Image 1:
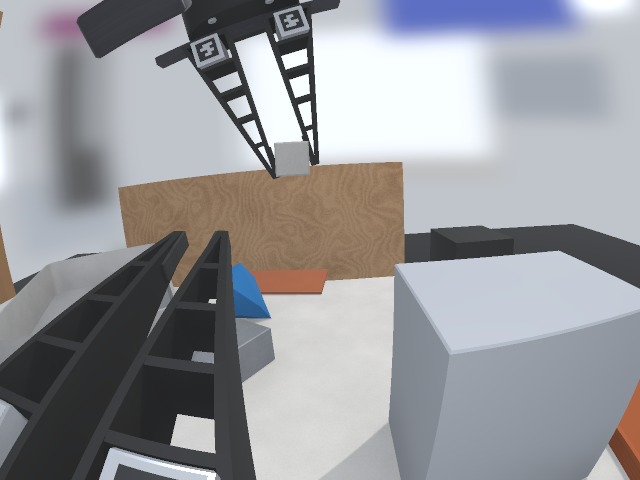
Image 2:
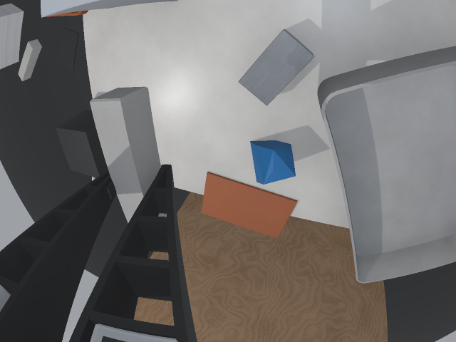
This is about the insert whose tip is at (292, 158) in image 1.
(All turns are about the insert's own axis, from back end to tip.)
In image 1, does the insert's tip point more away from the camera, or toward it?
toward

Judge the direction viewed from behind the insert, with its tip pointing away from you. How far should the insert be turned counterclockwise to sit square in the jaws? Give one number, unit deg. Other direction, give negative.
-15.9

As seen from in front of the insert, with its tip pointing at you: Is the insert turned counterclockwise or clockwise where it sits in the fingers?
clockwise
